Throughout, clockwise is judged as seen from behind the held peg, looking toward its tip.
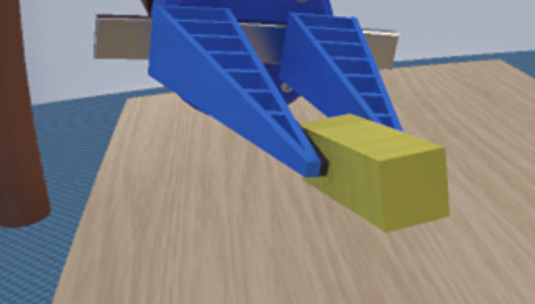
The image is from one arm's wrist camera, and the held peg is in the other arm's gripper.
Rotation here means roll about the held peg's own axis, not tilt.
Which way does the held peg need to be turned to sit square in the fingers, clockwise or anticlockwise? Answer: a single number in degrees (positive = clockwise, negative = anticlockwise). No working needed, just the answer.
-11

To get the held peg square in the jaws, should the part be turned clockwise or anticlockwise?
anticlockwise
